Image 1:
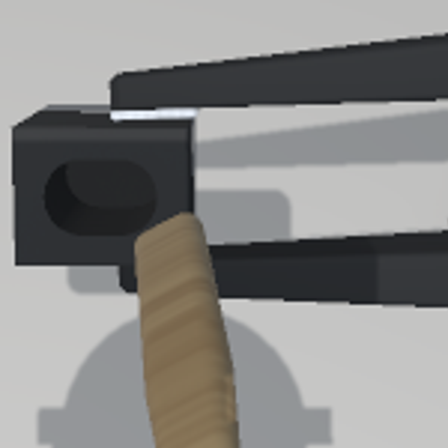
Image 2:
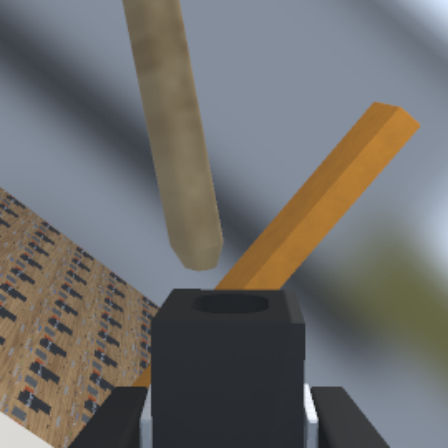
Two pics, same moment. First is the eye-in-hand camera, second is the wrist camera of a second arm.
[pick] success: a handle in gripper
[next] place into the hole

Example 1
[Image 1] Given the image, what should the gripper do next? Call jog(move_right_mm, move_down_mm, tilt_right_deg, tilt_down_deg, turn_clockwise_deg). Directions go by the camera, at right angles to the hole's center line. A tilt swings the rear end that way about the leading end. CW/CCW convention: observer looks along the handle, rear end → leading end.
jog(-12.8, -4.8, -5, -10, 29)
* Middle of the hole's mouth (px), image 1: [100, 197]
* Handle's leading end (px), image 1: [168, 231]
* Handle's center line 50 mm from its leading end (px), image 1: [184, 349]
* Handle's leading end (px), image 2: [200, 266]
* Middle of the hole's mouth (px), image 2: [230, 303]
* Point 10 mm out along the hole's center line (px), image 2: [230, 250]
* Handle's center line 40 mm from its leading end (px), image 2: [155, 26]
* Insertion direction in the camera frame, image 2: [0.00, 1.00, 0.09]
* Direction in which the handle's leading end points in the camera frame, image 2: [0.18, 0.97, 0.17]
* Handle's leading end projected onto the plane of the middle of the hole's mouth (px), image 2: [200, 316]
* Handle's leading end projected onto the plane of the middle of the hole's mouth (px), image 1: [170, 223]
